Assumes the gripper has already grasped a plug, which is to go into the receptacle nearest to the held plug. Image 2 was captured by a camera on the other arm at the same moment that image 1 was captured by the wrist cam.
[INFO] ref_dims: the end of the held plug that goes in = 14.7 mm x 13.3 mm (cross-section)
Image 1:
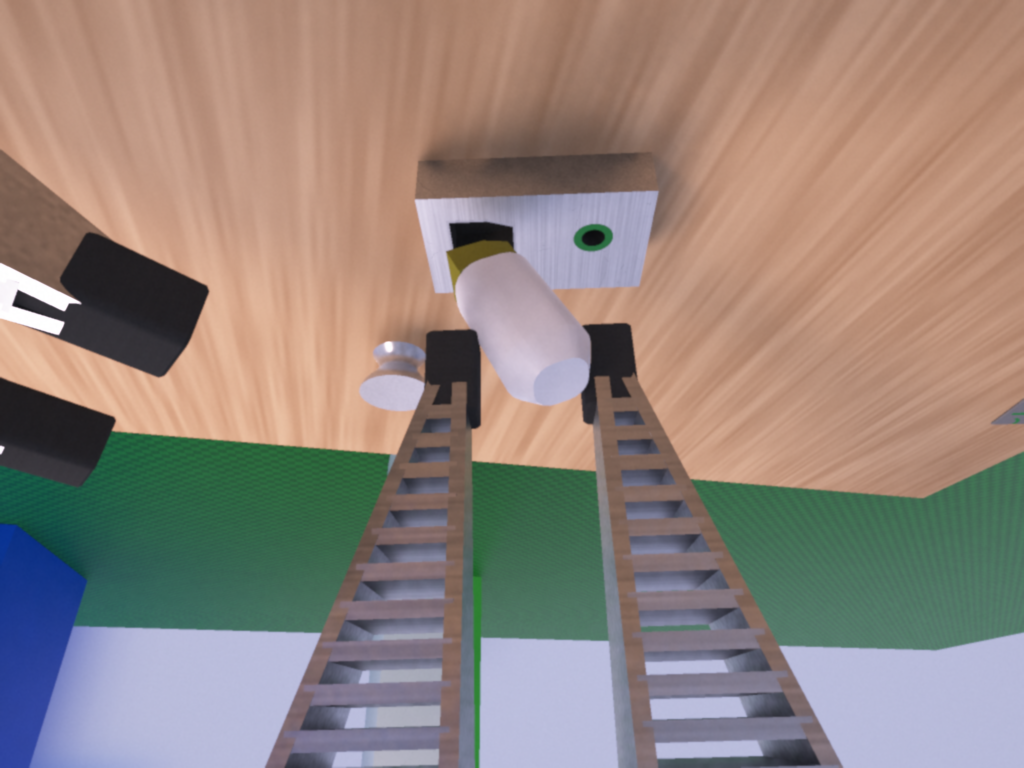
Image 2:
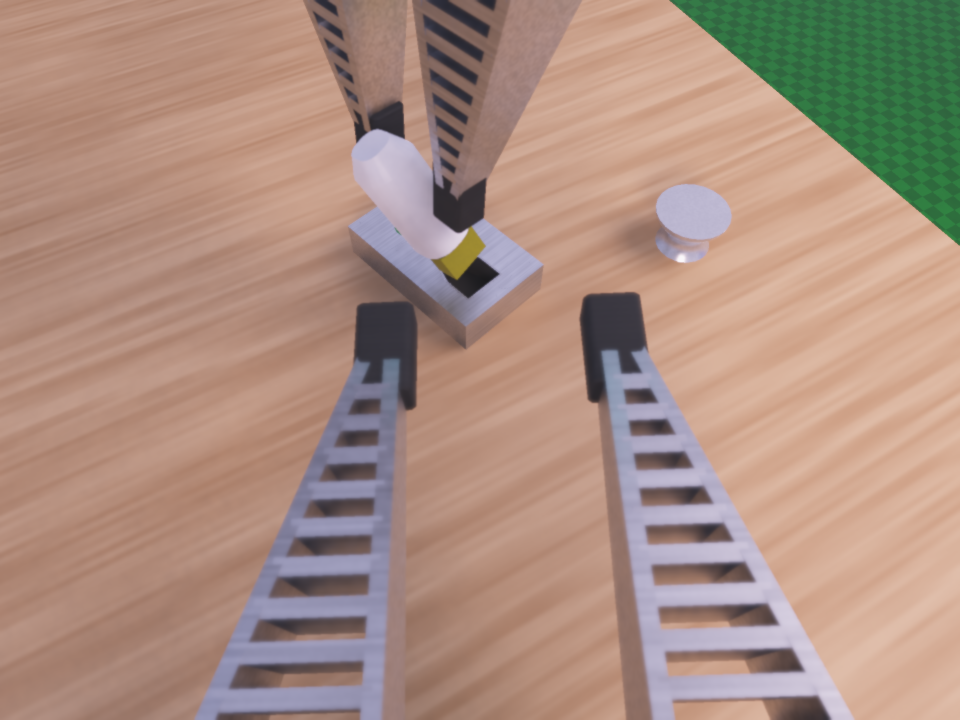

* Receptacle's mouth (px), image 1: [482, 241]
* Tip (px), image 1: [480, 266]
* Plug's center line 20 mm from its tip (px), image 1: [511, 311]
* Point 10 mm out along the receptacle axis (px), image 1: [482, 272]
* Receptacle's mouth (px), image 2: [467, 272]
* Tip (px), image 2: [457, 255]
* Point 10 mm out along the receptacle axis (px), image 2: [467, 251]
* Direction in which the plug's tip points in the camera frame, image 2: [0.46, 0.51, 0.72]
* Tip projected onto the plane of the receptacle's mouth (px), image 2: [457, 280]
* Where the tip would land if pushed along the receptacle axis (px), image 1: [480, 229]
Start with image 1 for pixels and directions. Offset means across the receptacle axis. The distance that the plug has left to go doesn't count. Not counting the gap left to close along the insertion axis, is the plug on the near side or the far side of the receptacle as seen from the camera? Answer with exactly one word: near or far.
near
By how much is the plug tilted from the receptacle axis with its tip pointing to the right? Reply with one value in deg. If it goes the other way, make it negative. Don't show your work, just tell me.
-20
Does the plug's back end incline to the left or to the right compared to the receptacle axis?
Right
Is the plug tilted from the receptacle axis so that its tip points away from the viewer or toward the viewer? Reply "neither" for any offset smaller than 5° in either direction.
Away
